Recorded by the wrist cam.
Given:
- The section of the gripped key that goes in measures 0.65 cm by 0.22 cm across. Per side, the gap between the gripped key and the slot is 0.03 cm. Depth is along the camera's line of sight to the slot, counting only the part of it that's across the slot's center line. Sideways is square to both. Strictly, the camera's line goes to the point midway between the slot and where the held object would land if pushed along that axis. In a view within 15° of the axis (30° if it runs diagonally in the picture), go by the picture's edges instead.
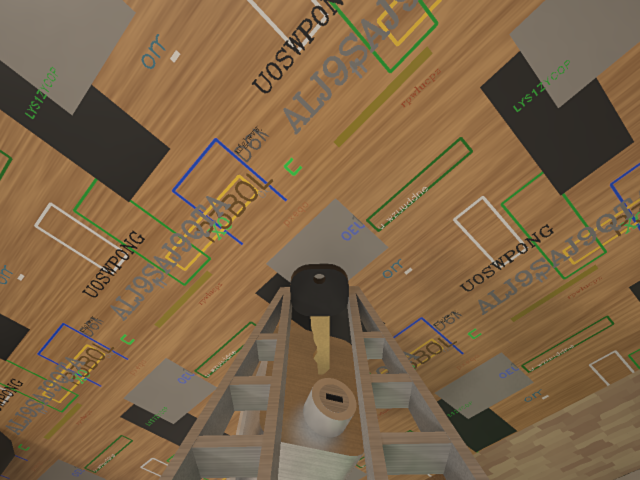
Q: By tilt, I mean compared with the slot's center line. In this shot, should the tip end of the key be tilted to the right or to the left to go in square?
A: It should be tilted to the left.

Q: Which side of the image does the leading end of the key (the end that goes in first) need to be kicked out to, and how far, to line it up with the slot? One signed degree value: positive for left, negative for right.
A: 18°

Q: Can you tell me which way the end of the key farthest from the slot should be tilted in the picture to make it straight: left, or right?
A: Right

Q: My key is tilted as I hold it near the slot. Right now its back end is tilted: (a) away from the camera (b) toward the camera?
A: b

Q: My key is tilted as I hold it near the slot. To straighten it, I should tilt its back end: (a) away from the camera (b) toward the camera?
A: a

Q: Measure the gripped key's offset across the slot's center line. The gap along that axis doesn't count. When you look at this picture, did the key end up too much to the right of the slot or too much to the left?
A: left
